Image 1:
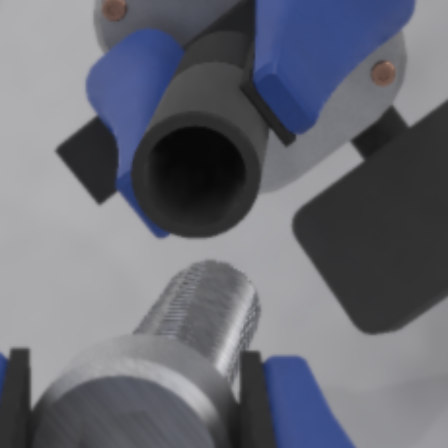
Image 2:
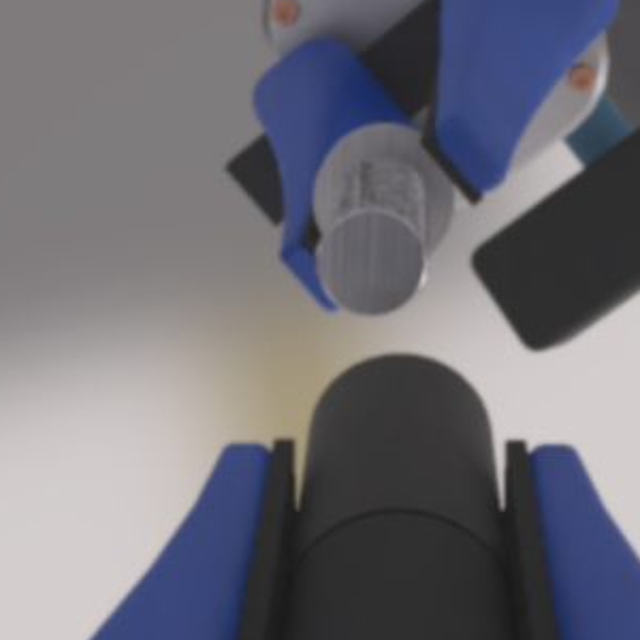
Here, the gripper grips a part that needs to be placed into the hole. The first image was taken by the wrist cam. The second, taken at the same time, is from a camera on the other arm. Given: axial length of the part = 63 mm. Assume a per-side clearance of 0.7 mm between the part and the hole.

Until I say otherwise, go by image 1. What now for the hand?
Tilt the part's back end 4° right and 4° away from the camera, pivoting on its tip. Move the part 6.4 mm left and 8.7 mm toward the camera. Then guide it straight in.
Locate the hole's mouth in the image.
(195, 176)
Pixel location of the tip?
(212, 306)
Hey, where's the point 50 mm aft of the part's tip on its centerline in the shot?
(147, 423)
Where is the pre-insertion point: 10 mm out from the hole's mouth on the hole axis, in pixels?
(189, 195)
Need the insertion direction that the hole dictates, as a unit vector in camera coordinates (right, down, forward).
[0.12, -0.36, 0.93]
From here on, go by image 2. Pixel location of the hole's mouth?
(400, 439)
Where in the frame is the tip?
(372, 263)
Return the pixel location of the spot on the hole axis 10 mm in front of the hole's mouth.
(400, 404)
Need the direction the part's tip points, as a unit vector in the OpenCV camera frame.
[-0.02, 0.26, -0.96]
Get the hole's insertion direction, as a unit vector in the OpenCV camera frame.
[-0.01, 0.36, -0.93]
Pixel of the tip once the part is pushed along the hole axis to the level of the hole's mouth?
(367, 333)
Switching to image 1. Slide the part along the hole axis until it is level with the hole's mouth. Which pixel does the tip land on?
(224, 250)
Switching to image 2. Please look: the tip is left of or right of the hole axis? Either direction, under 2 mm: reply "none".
Left
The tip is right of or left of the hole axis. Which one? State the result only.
Left
